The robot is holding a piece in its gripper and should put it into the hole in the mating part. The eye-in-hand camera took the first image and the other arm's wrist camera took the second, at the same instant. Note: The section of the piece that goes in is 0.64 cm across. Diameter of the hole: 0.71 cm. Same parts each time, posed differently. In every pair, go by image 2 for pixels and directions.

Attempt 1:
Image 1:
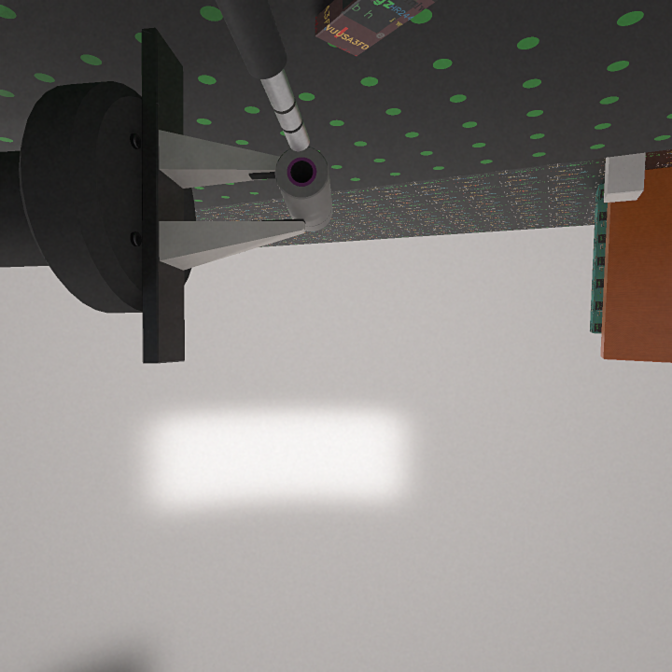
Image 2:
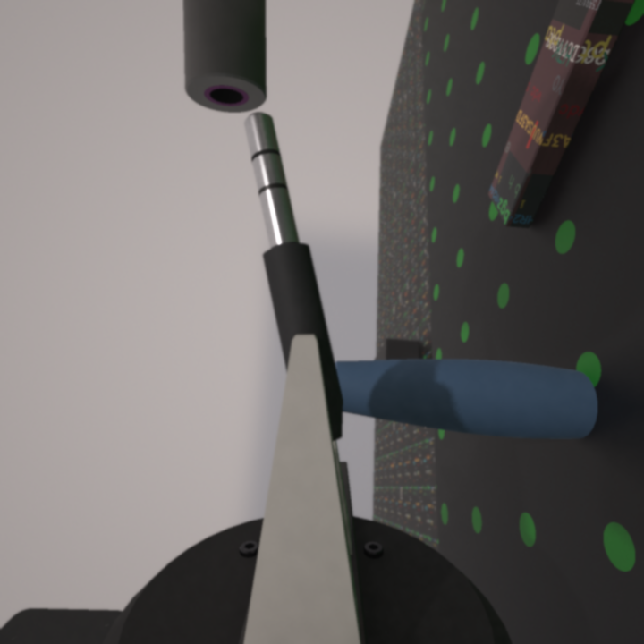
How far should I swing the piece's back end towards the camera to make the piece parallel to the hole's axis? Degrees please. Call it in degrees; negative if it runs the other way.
-12
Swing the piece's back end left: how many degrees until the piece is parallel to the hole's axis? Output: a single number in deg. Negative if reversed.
10

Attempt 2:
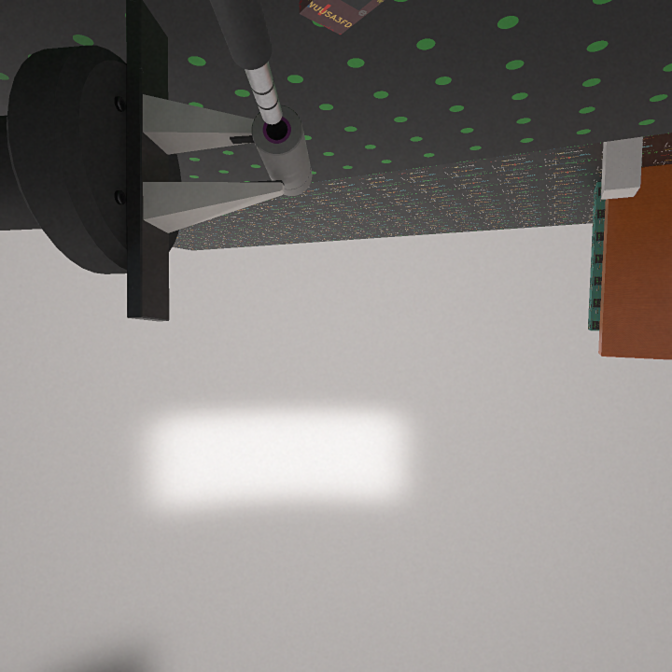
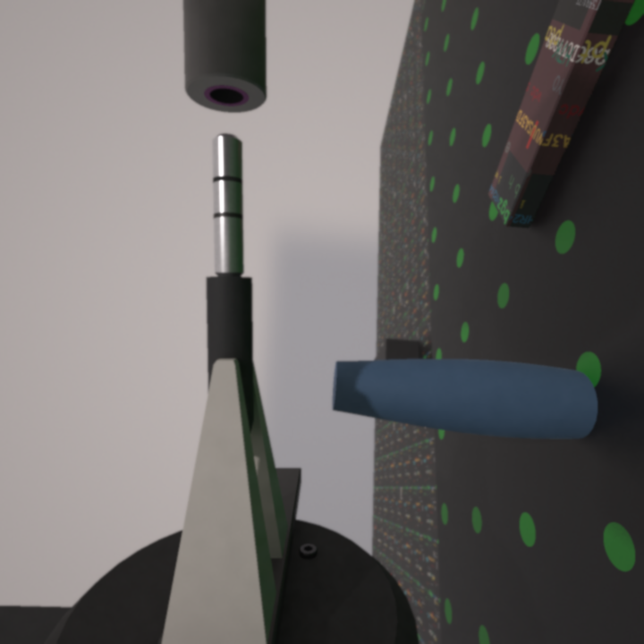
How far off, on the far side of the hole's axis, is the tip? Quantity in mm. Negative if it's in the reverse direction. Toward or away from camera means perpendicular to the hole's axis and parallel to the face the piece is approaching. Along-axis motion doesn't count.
0.0
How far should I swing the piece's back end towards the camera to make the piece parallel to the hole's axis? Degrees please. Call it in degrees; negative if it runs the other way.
0
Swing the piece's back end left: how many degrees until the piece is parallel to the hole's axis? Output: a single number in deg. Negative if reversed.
0

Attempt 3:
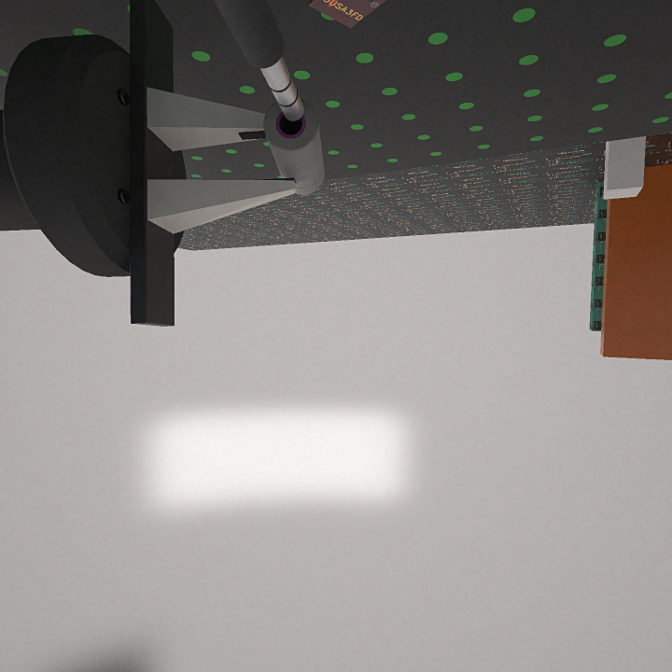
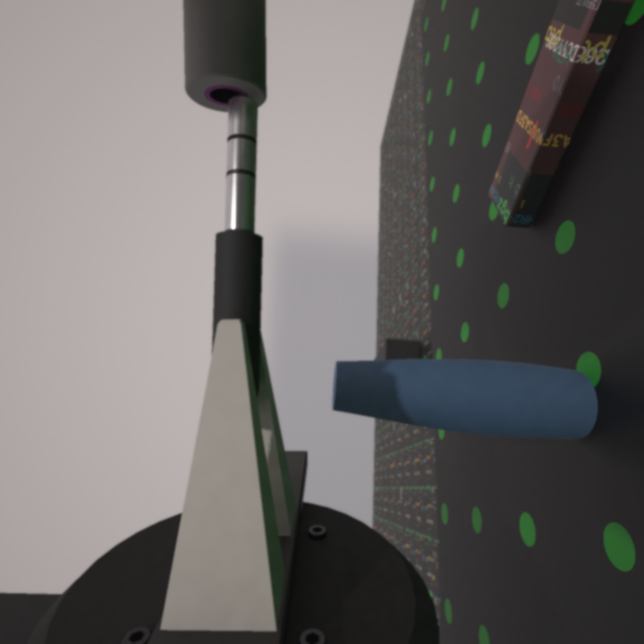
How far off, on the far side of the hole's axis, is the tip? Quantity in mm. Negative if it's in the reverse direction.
0.6
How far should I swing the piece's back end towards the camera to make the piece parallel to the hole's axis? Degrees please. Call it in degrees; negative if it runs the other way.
-7
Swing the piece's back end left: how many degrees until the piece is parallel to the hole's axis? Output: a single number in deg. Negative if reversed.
-2

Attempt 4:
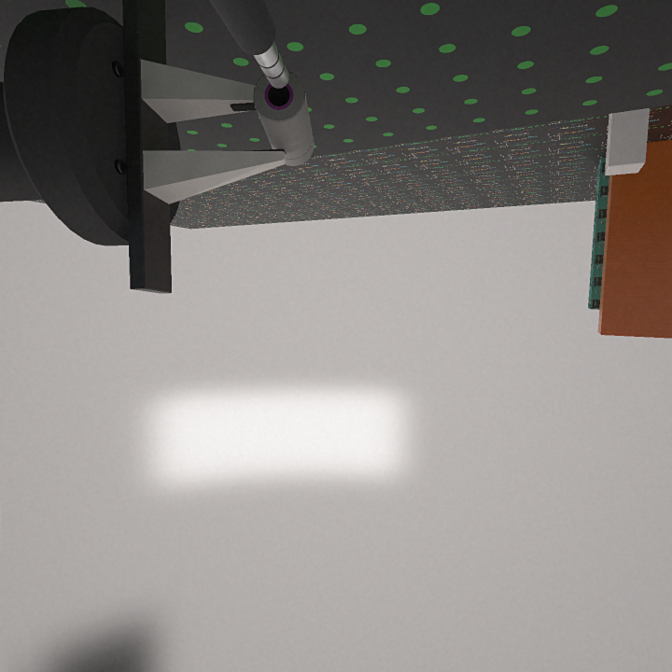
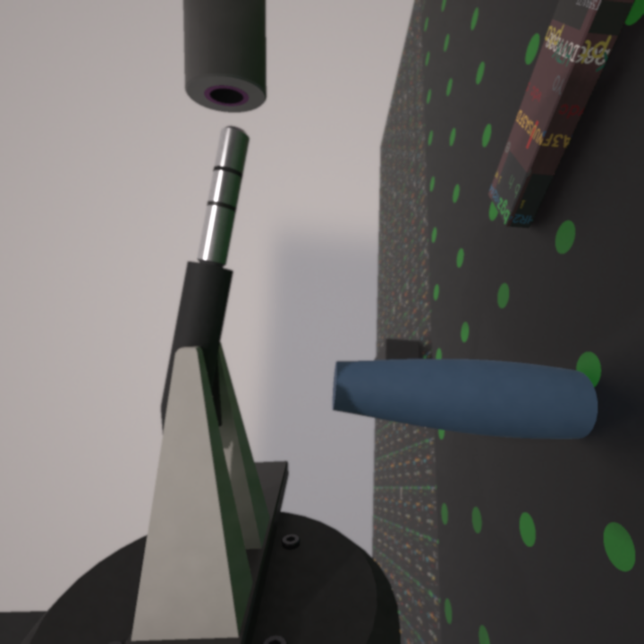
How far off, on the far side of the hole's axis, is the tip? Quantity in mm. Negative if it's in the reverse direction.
0.8
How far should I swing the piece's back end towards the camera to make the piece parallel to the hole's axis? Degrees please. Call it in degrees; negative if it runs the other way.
0
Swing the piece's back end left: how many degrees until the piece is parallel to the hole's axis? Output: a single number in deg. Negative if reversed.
-11
